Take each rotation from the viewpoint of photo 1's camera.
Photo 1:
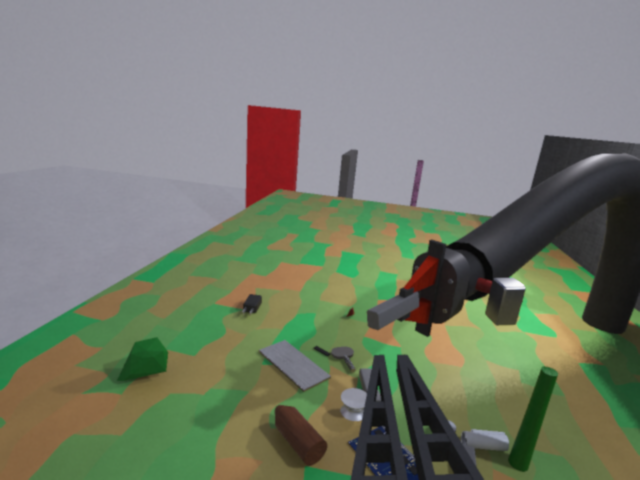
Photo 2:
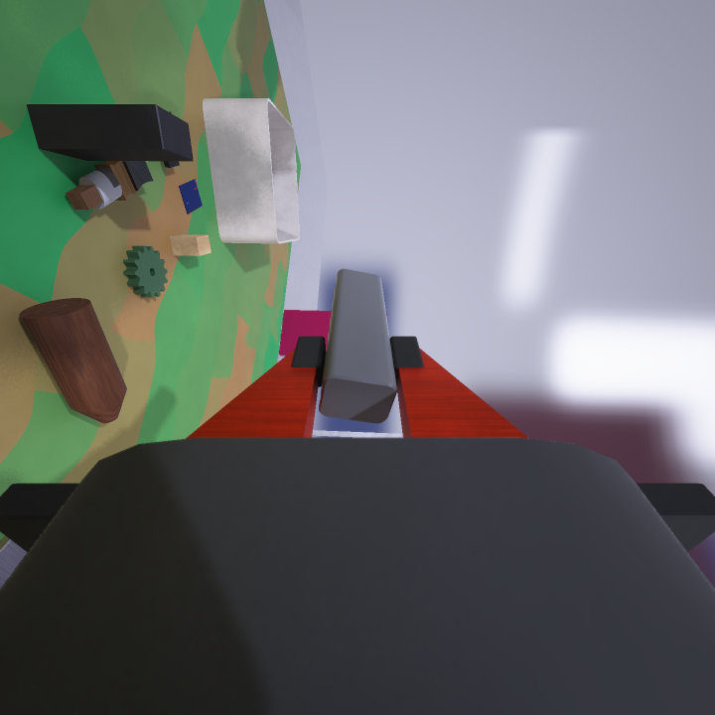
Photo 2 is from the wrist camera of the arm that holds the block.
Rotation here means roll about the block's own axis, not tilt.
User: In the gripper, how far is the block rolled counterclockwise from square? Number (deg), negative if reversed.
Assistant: 11.2
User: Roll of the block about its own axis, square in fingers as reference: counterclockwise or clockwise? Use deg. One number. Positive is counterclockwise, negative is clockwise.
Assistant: 11.2
